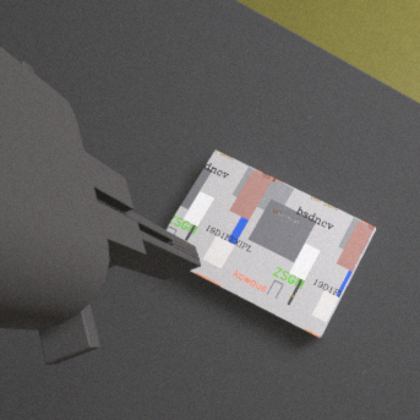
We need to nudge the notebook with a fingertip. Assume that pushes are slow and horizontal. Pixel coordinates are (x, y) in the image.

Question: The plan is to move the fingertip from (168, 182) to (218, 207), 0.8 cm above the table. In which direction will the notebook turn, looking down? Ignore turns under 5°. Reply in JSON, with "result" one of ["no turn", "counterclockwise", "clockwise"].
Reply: {"result": "no turn"}
